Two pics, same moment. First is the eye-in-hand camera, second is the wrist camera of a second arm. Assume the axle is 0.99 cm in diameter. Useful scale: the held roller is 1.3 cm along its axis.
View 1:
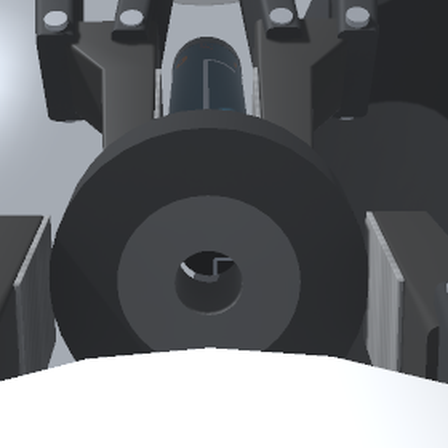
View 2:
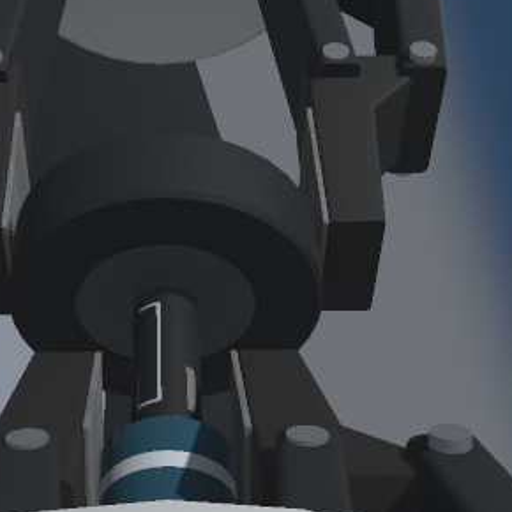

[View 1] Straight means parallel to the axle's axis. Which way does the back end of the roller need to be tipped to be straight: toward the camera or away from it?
The back end needs to be tipped away from the camera.
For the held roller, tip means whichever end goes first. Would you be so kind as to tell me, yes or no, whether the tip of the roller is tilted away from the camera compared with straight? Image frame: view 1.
Yes
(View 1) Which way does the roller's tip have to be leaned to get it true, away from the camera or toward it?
Toward
